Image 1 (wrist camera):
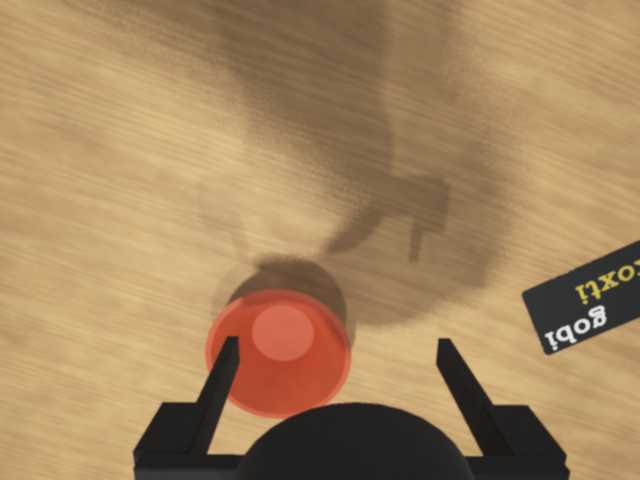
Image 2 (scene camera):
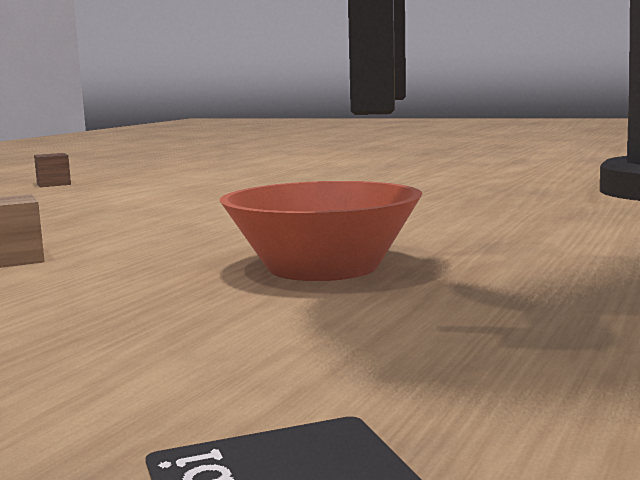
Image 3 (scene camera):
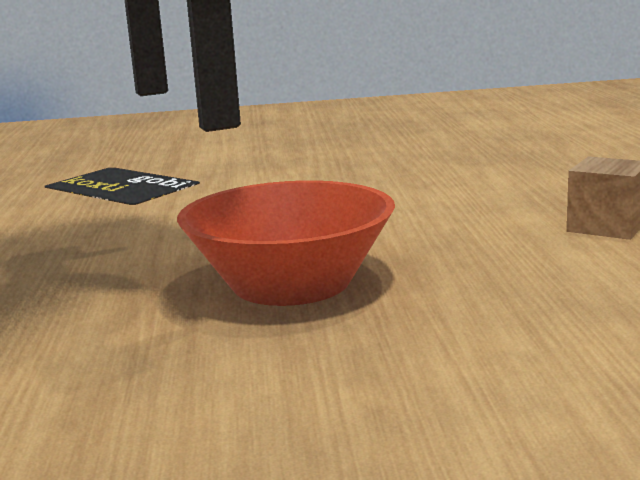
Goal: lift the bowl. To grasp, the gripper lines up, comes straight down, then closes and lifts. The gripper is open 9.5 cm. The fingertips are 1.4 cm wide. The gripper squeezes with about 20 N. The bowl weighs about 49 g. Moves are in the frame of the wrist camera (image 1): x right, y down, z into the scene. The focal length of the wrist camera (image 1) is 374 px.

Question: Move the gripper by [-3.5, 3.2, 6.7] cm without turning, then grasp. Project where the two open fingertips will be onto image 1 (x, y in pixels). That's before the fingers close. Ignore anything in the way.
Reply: [209, 367] and [352, 368]

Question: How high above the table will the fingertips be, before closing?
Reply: 1.6 cm

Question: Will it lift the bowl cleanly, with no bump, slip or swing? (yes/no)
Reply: yes

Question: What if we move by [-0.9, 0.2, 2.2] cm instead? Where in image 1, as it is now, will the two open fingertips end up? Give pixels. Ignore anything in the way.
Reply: [231, 340] and [407, 341]

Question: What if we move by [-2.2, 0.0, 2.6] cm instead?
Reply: [210, 334] and [381, 335]

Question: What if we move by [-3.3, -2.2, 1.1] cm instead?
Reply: [179, 299] and [364, 301]

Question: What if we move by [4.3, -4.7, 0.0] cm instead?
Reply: [329, 251] and [525, 253]
